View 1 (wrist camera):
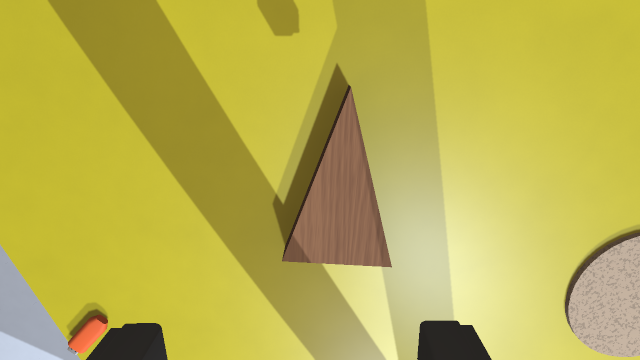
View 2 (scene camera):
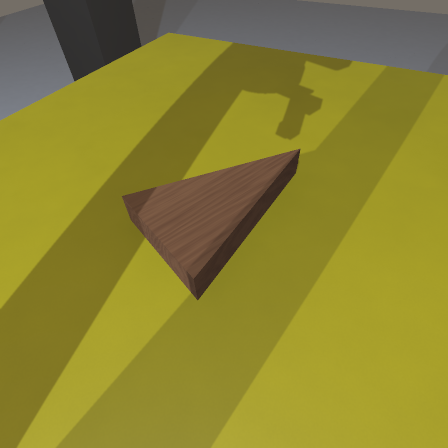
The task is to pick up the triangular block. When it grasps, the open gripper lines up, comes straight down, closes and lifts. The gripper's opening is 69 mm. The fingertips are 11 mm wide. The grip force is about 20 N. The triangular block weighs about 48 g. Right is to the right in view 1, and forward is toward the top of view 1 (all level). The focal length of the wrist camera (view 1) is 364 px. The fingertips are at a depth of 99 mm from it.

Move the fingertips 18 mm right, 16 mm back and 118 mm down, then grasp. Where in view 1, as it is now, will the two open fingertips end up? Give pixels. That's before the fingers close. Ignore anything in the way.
(280, 219) and (396, 218)

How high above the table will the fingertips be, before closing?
28 mm

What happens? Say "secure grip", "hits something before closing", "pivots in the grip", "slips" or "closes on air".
closes on air

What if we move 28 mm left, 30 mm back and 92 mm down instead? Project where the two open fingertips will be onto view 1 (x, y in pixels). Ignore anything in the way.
(191, 262) and (318, 260)

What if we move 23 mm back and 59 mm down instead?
(226, 287) and (381, 285)

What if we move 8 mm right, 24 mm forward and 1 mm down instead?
(186, 265) and (457, 262)

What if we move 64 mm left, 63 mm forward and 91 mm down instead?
(90, 86) and (239, 83)
